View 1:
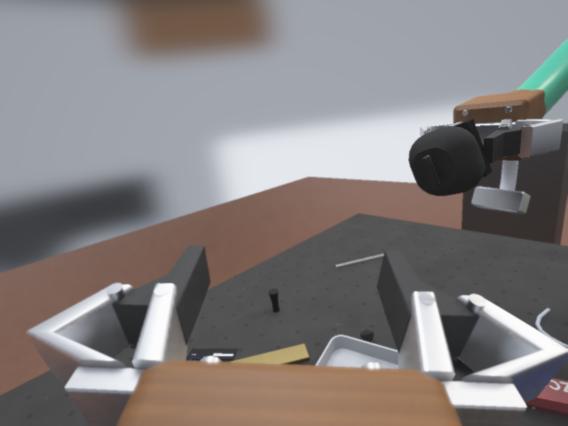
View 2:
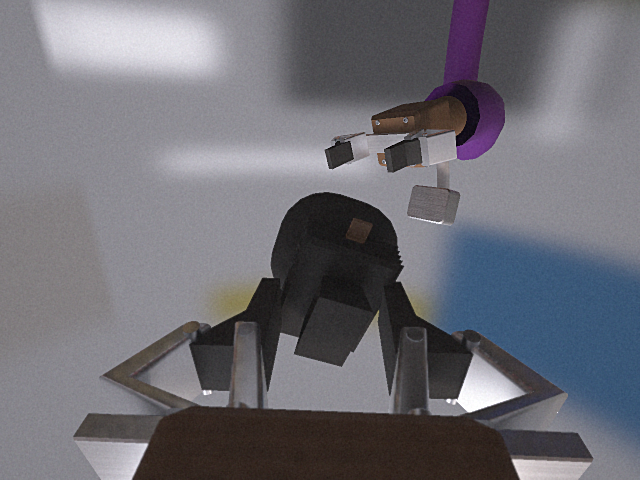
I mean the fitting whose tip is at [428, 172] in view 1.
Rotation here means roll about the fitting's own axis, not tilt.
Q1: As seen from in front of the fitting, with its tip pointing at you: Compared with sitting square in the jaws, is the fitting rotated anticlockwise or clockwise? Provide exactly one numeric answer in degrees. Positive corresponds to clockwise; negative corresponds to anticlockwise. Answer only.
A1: -18.8
